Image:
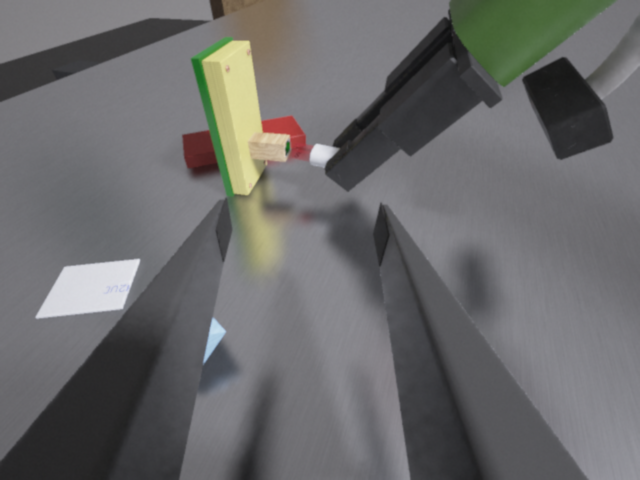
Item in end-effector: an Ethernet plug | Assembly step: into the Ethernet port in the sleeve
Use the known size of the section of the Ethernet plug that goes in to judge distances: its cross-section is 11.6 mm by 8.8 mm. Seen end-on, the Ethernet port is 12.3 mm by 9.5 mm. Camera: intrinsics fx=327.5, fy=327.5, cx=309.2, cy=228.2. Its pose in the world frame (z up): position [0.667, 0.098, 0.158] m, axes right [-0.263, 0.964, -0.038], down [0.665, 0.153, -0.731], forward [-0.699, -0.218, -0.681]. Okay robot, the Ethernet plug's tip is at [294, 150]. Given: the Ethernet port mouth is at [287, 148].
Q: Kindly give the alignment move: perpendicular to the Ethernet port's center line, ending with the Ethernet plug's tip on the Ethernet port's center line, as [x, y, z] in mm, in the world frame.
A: [0.1, 0.0, 1.2]

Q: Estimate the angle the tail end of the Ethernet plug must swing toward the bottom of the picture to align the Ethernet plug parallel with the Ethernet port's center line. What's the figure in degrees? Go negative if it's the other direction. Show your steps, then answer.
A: Leading end at [294, 150]
20 mm back along its center line: [319, 155]
If it were straight, that would be at [320, 152]
The difference has a component of 2.8 px toward the bottom of the picture
At about 1.37 px/mm, that's 2.8 / 1.37 = 2.0 mm
Its tail end leans asin(2.0 / 20) = 6° that way, so its leading end points toward the top of the picture
Answer: -6

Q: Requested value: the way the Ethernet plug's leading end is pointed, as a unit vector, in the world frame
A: [-0.08, -1.00, 0.06]

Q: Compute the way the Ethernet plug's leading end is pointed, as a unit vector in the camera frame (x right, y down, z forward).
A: [-0.94, -0.25, 0.23]

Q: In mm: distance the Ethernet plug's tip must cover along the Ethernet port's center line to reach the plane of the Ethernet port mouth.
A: 5.5 mm

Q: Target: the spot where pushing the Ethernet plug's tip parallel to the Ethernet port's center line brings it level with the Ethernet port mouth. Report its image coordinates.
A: [287, 149]
